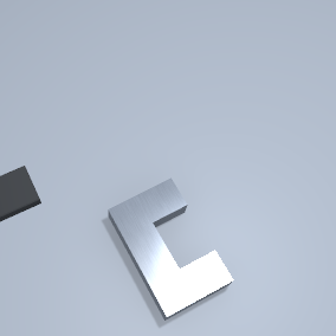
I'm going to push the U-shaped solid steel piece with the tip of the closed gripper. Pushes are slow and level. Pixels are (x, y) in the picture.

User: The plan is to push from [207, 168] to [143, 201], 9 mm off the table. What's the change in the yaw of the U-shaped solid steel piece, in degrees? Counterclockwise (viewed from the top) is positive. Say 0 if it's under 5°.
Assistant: 27
